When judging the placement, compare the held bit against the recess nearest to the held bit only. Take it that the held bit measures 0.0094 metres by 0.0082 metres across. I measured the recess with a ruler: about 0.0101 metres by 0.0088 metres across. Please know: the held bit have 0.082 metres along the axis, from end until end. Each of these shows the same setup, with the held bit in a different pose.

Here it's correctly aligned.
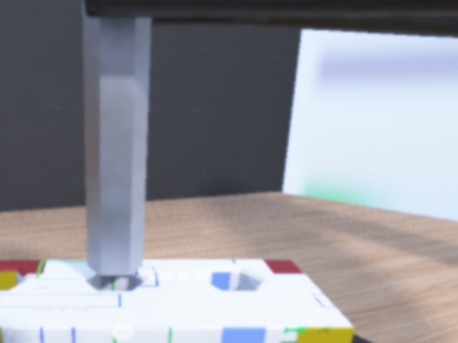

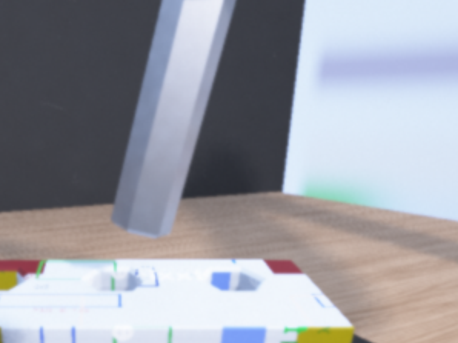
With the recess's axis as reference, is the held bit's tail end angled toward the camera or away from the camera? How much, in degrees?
Away, 6°
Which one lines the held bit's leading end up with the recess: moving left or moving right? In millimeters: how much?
Left, 4 mm
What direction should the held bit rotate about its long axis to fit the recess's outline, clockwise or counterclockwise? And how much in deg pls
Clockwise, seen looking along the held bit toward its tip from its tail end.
0°
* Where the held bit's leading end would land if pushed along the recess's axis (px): [137, 291]

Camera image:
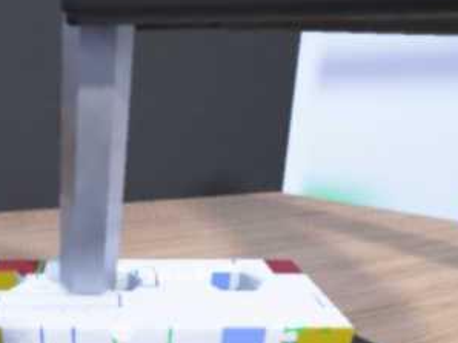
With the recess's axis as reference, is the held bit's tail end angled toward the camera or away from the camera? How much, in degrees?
0°
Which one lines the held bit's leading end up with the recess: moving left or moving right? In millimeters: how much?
Right, 5 mm
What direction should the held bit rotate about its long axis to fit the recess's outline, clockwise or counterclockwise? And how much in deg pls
Clockwise, 2°
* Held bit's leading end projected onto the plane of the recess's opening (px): [87, 287]

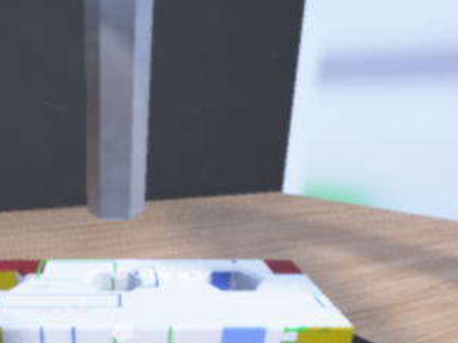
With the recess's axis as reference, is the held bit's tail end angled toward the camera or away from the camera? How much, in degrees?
Toward, 2°
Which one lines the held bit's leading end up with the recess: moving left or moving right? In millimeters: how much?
0 mm
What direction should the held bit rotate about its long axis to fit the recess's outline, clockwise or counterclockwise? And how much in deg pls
Counterclockwise, 2°
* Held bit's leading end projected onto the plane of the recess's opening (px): [115, 272]
